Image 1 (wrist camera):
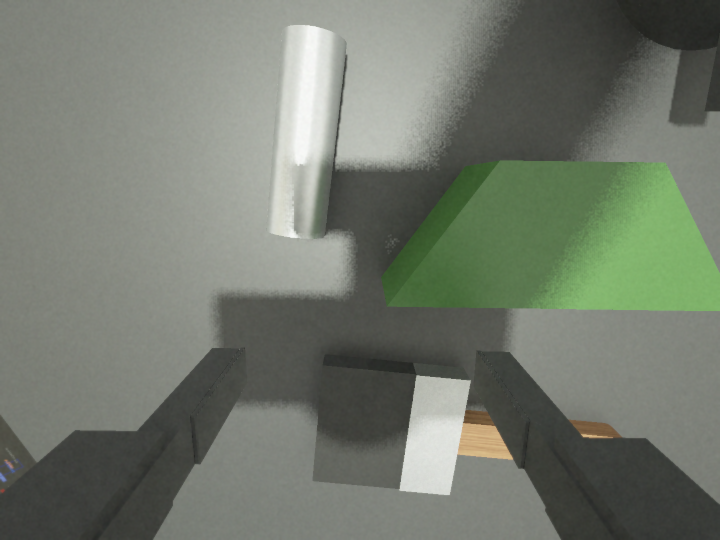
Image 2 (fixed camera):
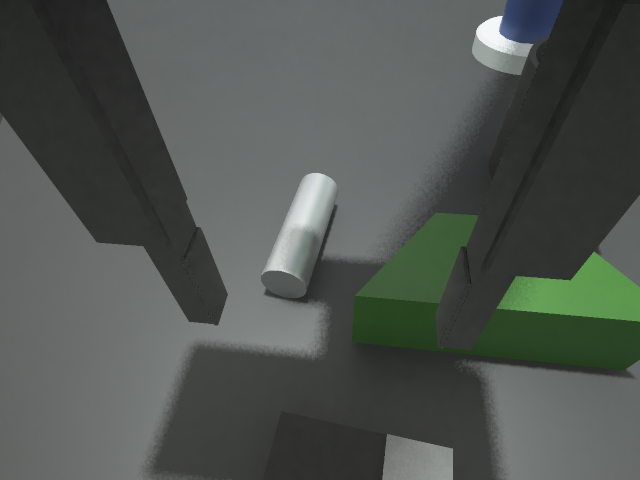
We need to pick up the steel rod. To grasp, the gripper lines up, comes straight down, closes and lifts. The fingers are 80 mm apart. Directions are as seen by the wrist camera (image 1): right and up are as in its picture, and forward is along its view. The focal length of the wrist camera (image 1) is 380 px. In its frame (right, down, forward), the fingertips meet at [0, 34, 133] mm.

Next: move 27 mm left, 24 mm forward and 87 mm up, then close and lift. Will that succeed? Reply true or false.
true

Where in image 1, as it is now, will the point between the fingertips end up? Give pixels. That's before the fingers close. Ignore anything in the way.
[295, 141]

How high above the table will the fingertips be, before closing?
13 mm

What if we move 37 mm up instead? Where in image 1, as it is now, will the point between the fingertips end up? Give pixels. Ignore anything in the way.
[360, 261]

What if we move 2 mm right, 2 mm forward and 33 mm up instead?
[365, 271]

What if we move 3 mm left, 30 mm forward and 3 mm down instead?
[352, 356]

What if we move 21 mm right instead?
[421, 366]
